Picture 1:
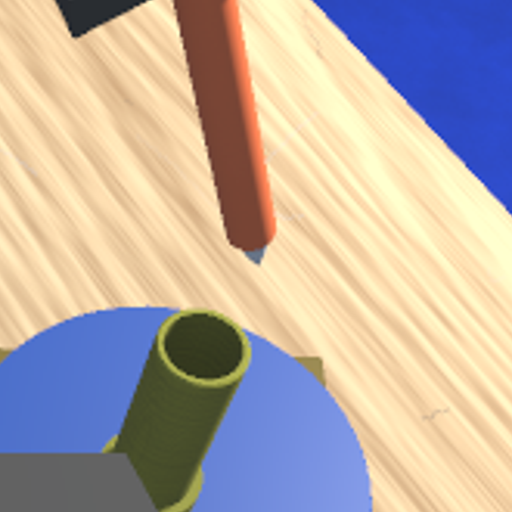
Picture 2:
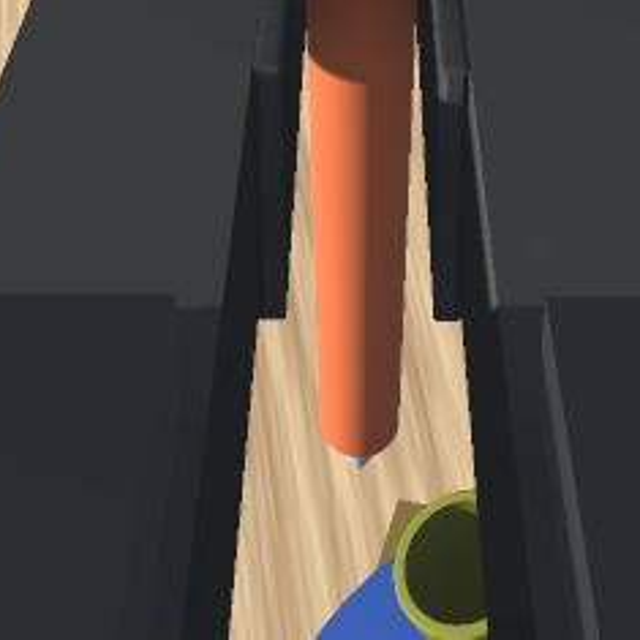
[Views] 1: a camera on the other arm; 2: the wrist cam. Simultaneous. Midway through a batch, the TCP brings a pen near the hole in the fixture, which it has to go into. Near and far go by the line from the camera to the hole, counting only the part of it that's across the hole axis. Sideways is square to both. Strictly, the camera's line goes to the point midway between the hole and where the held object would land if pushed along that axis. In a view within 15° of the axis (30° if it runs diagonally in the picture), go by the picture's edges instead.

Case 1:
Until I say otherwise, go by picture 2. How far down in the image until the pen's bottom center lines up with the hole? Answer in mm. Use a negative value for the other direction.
0.8

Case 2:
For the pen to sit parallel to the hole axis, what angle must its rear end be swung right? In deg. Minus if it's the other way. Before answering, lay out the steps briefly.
Bottom at (359, 465)
50 mm back along its center line: (360, 187)
If it were straight, that would be at (128, 189)
The difference has a component of 220.1 px right
At about 11.91 px/mm, that's 220.1 / 11.91 = 18.5 mm
Its rear end leans asin(18.5 / 50) = 22° that way, so its bottom points left
Answer: -22

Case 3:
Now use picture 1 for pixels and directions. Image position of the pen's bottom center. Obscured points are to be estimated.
(257, 263)

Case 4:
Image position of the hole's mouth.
(203, 346)

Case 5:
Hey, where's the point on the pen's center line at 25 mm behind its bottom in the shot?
(240, 174)

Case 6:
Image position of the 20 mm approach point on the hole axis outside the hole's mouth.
(233, 274)

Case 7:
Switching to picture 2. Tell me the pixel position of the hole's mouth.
(463, 561)

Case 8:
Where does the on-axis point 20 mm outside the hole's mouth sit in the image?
(397, 480)

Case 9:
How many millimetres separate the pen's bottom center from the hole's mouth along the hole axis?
22.7 mm

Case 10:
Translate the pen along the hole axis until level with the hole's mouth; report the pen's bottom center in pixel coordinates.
(436, 558)

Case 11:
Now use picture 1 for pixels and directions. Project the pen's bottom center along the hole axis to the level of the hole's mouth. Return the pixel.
(221, 345)

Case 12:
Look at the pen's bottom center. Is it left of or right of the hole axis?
right

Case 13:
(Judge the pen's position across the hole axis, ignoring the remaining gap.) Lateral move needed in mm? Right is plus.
-2.8 mm

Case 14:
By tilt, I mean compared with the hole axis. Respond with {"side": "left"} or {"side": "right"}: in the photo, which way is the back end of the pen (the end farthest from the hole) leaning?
{"side": "left"}

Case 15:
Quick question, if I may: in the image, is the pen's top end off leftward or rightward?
It is off 17° leftward.
